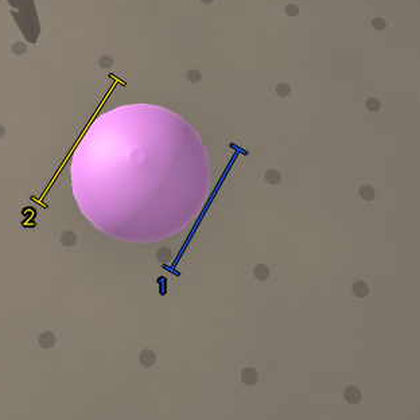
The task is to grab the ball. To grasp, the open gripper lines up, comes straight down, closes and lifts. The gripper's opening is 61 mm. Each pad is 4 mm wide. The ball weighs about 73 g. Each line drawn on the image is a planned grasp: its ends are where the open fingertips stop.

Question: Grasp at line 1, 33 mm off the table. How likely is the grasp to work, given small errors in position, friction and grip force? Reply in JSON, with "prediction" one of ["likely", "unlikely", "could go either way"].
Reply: {"prediction": "unlikely"}
